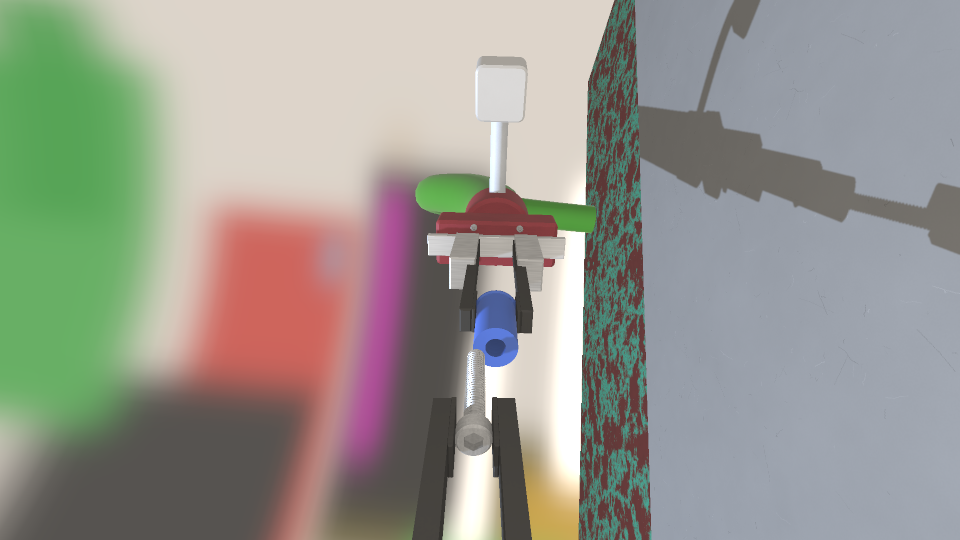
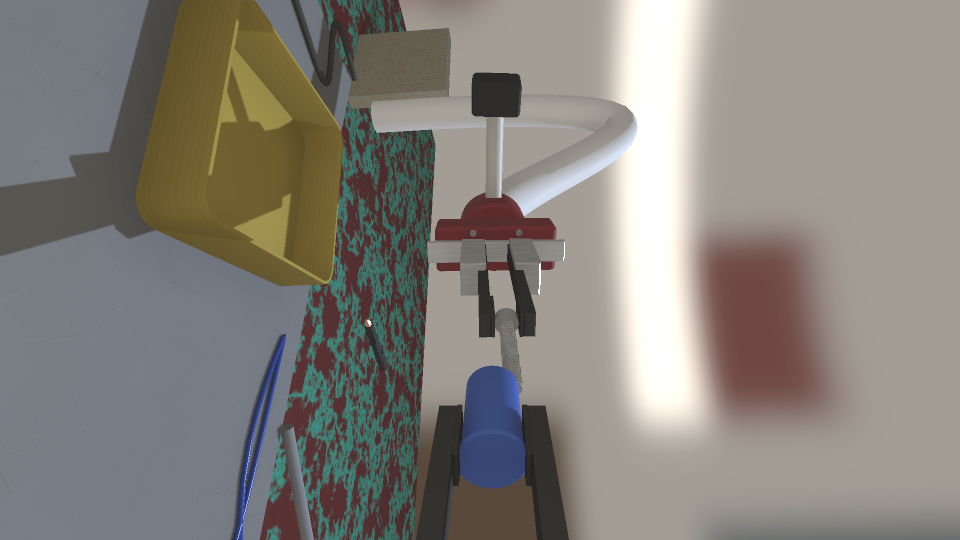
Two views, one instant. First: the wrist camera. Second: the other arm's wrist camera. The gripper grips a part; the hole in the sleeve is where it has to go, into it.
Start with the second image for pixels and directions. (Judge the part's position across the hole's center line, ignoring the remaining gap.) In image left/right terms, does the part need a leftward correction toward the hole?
Yes

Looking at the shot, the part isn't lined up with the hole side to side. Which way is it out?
Right

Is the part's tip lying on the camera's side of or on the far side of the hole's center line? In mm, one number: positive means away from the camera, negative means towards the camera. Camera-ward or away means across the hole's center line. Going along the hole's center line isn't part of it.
3.1

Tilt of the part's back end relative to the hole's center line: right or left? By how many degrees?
1° left

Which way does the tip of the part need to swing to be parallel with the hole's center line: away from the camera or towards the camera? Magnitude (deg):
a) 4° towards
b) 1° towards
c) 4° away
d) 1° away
a

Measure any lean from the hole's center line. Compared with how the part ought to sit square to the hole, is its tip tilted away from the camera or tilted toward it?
Away from the camera
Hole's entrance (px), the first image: [495, 347]
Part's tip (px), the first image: [476, 356]
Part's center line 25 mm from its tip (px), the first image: [475, 388]
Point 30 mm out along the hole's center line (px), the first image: [495, 389]
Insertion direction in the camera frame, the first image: [0.01, -0.35, 0.94]
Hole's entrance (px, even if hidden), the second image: [492, 387]
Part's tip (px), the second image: [513, 388]
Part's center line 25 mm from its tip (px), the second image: [509, 352]
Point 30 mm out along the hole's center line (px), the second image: [492, 347]
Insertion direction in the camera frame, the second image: [0.00, 0.34, -0.94]
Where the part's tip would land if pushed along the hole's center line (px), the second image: [514, 393]
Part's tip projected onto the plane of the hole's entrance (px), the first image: [476, 352]

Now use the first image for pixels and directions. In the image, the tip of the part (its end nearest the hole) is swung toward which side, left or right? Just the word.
left

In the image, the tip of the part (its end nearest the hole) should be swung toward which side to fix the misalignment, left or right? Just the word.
right

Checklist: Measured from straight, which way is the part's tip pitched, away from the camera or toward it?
The tip is pitched 4° away from the camera.
